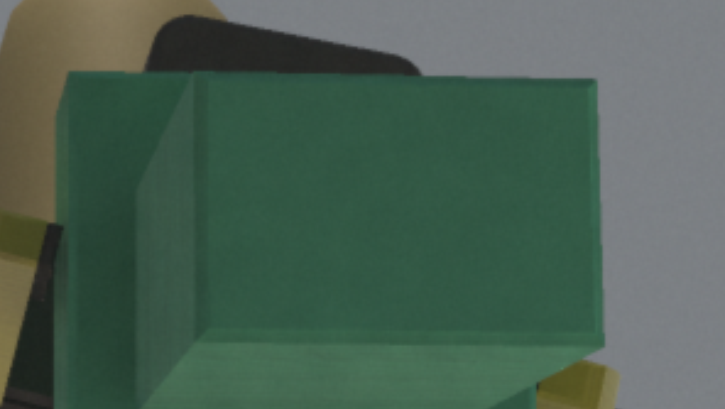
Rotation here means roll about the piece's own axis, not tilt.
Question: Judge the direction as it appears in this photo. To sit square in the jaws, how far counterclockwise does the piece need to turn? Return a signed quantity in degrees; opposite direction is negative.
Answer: -14.0
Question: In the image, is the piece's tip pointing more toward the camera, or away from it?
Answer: Toward
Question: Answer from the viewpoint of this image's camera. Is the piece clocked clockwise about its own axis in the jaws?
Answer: No
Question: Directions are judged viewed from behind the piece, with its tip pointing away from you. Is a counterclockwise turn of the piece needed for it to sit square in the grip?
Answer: Yes
